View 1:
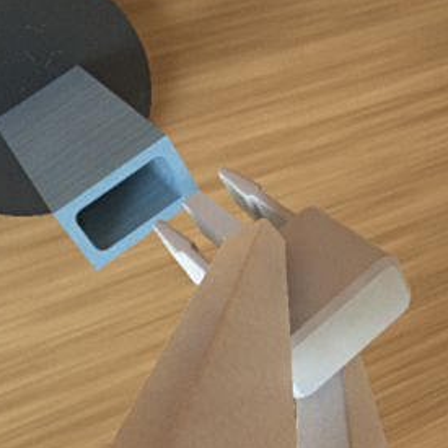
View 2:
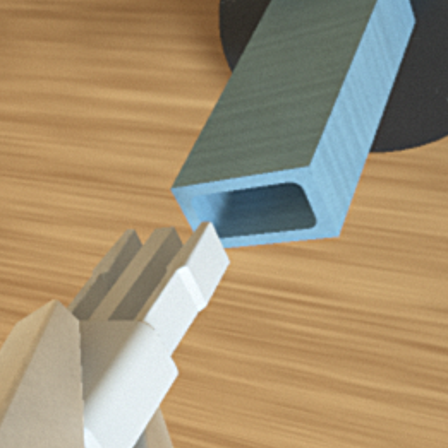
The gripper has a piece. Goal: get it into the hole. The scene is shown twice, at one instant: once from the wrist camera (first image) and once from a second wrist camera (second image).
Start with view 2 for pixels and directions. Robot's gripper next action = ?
Swing the piece's back end 6.2° right, pivoting on its tip. Shift the piece 8.1 mm right and 2.8 mm closer to the camera. Then guide it straight in.

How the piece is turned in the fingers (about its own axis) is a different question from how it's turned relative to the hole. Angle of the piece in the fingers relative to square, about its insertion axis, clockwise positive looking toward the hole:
+6.8°
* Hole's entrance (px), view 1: (131, 204)
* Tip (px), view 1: (199, 211)
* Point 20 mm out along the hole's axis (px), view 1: (172, 249)
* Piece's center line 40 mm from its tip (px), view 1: (347, 329)
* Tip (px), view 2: (176, 245)
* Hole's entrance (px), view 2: (252, 212)
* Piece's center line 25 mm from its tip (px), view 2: (95, 361)
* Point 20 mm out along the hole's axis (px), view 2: (209, 306)
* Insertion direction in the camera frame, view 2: [0.41, -0.74, 0.53]
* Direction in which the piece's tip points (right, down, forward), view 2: [0.50, -0.68, 0.53]
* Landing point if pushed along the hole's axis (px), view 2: (198, 202)
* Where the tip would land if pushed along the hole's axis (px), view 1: (177, 191)
